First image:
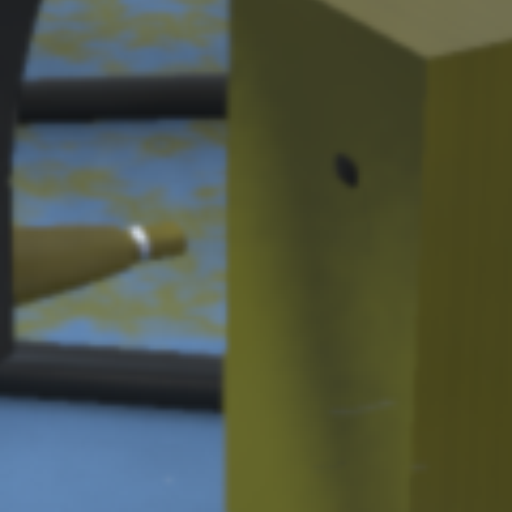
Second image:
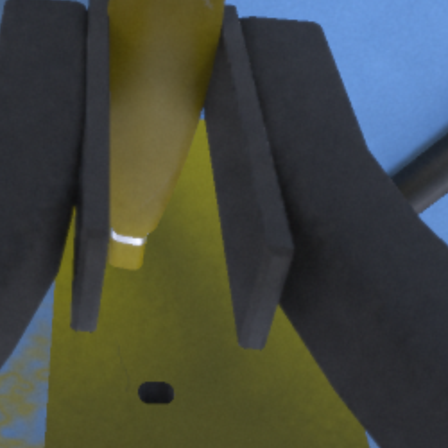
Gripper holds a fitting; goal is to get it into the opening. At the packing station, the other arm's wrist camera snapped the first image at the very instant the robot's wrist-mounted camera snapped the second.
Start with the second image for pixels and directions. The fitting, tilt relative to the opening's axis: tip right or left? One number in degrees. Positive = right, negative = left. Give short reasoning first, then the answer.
Tip at (124, 259)
30 mm back along its center line: (164, 16)
If it were straight, that would be at (115, 14)
The difference has a component of 49.0 px right
At about 11.71 px/mm, that's 49.0 / 11.71 = 4.2 mm
Its tail end leans asin(4.2 / 30) = 8° that way, so its tip points left
Answer: -8
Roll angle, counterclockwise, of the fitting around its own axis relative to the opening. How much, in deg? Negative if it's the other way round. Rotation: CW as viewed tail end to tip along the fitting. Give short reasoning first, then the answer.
Across its tip, its midline runs from (107, 256) to (142, 263)
Matched to the opening, that would run from (107, 258) to (142, 261)
So it's rolled about 7° clockwise
Answer: -7
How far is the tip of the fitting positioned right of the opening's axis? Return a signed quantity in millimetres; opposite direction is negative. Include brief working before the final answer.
Tip at (124, 259), opening at (156, 392)
Gap along the axis ≈ 20.3 mm
Pushed straight in, it lands at (129, 383)
Its miss has a component of 26.4 px left
Scale that way ≈ 8.8 px/mm
Offset = 26.4 / 8.8 = 3.0 mm
Answer: -3.0
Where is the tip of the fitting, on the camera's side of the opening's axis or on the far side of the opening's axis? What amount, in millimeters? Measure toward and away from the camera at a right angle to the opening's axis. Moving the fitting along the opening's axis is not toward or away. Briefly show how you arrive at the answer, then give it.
The second image: tip at (124, 259), opening at (156, 392)
The first image: tip at (179, 237), opening at (346, 170)
Let g be the gap along the axis, d the offset away from the second image's camera, and s the offset to the right in the second image
s ≈ -3.0 mm
In the second image it looks 12.5 mm out along the axis: 0.58 g + 0.82 d + 0.02 s = 12.5
In the first image it looks 16.3 mm out along the axis: 0.86 g + 0.25 d + 0.45 s = 16.3
Solving: g = 20.2 mm, d = 1.0 mm
Answer: Far side, 1.0 mm
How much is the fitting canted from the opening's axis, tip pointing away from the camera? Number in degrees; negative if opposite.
0
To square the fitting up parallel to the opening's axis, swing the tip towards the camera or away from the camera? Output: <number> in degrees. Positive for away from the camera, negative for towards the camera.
0
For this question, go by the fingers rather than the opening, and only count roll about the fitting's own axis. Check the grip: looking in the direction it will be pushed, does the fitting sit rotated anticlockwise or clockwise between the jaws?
It sits rotated clockwise between the jaws.
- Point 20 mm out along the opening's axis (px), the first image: (165, 214)
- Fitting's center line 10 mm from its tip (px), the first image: (77, 255)
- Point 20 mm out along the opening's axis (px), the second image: (154, 270)
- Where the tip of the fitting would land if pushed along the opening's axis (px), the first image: (363, 192)
